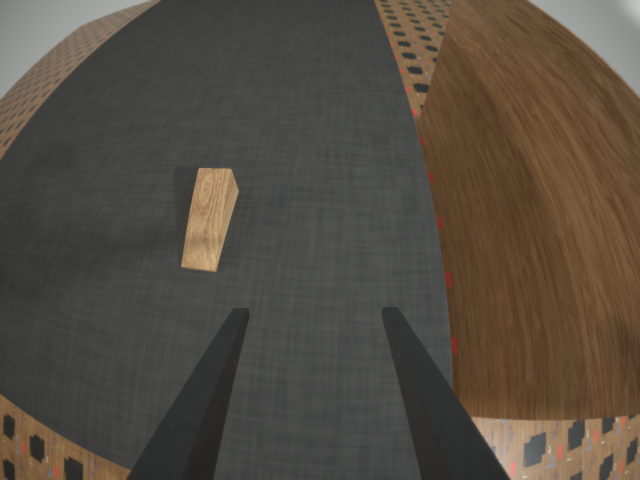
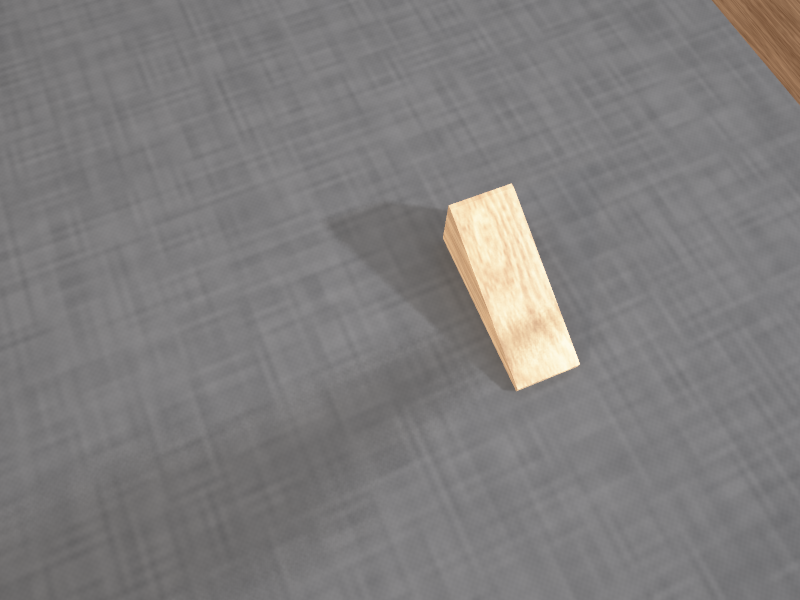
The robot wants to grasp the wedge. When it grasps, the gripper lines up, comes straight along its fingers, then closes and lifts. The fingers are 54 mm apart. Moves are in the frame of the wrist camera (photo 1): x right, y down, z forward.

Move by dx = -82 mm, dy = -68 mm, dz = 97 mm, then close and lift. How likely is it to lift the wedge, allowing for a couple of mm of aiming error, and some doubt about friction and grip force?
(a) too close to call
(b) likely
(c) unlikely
b
